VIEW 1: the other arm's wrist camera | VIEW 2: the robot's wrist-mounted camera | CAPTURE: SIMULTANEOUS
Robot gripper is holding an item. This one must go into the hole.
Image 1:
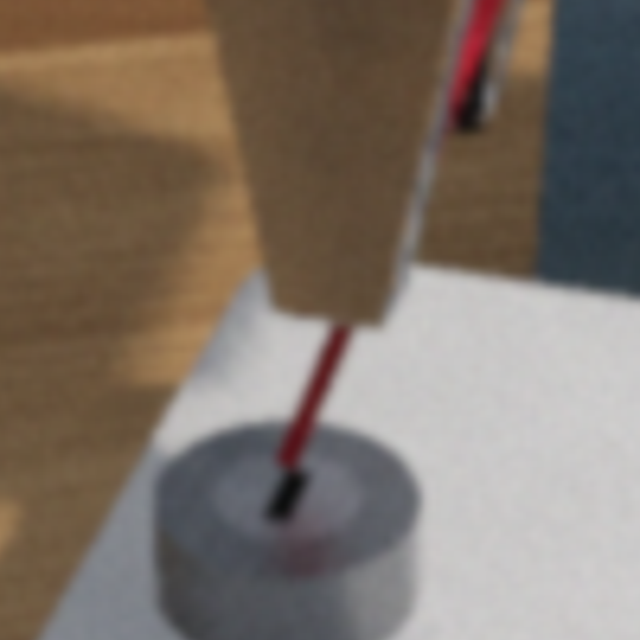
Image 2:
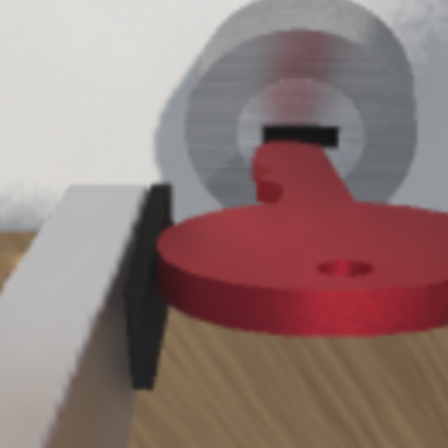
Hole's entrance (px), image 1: [287, 496]
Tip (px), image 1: [288, 459]
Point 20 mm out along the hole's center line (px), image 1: [287, 314]
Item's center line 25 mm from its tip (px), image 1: [365, 273]
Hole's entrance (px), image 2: [300, 136]
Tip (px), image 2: [281, 151]
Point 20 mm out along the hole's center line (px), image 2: [292, 236]
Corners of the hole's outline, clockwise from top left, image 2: [262, 123], [339, 126], [338, 148], [262, 146]
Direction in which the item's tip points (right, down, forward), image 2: [-0.15, -0.31, 0.94]
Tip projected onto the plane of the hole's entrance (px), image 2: [283, 139]
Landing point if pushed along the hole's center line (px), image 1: [288, 483]
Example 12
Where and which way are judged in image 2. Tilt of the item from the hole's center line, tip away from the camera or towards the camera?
Away
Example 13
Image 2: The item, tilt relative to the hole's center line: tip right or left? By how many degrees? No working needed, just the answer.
6 degrees left
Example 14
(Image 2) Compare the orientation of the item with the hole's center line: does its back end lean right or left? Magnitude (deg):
6 degrees right
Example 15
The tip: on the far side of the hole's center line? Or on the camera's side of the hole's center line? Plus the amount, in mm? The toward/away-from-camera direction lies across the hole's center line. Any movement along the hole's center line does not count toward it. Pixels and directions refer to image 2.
1 mm to the far side
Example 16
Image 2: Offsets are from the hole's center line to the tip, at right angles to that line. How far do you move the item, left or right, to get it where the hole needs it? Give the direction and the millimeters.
2 mm right
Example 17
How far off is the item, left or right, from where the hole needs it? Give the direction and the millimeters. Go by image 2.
2 mm left
